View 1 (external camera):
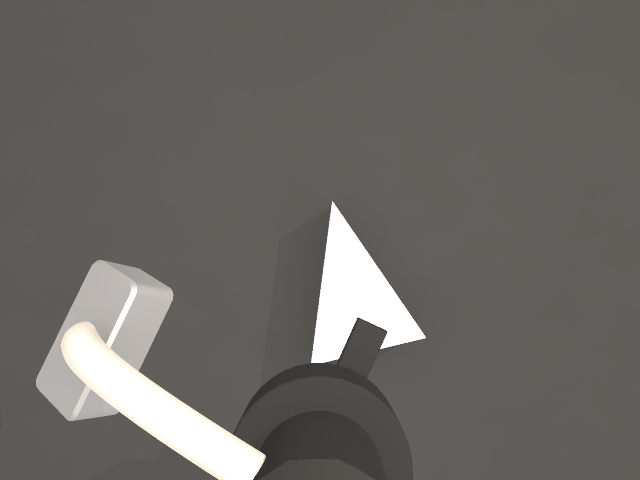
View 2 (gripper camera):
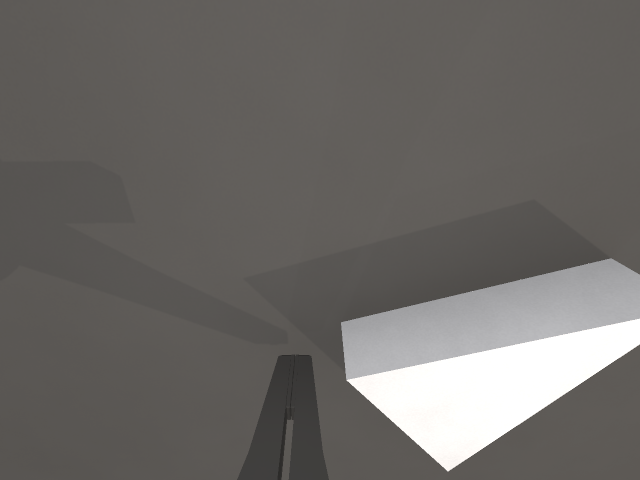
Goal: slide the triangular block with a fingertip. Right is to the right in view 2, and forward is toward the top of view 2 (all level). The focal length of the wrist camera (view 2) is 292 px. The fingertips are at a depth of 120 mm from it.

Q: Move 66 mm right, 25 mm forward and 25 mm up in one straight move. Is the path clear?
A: No

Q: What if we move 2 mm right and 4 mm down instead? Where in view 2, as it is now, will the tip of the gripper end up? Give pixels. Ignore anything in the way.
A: (300, 352)
